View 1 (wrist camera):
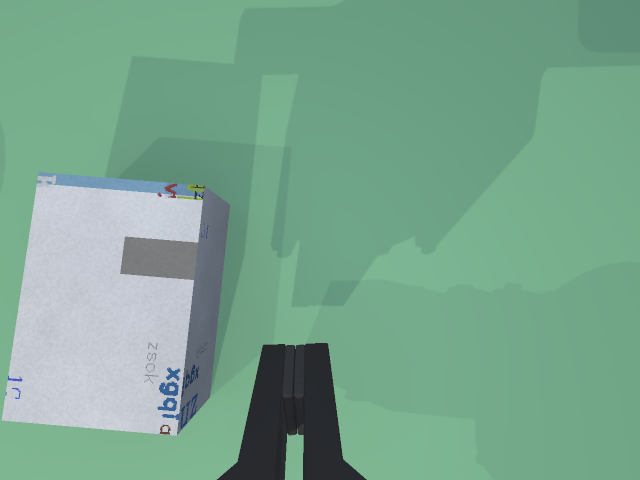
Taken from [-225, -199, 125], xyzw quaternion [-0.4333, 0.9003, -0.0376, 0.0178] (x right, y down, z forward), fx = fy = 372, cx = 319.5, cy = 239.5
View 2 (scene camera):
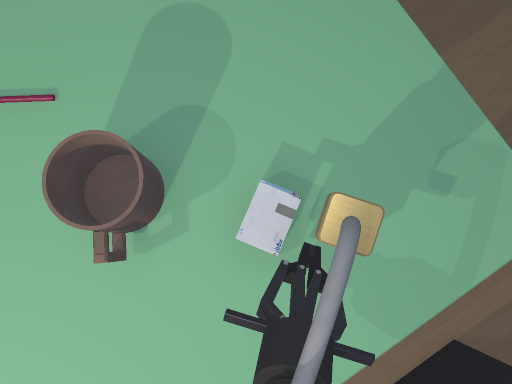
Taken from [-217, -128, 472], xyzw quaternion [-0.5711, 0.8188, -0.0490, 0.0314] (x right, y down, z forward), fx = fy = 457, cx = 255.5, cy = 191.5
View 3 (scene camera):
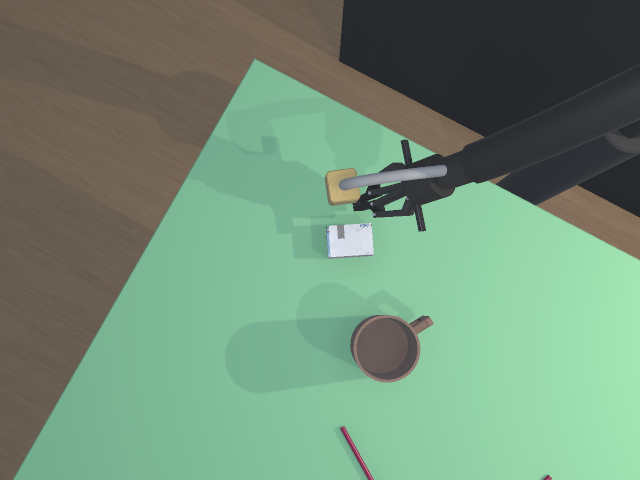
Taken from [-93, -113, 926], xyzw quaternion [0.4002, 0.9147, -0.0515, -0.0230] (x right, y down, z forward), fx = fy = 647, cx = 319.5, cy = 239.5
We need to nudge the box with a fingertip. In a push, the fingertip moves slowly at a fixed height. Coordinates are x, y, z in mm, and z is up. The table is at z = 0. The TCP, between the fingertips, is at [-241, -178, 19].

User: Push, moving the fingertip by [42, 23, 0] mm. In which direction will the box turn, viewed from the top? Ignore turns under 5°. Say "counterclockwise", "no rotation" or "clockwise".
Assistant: no rotation
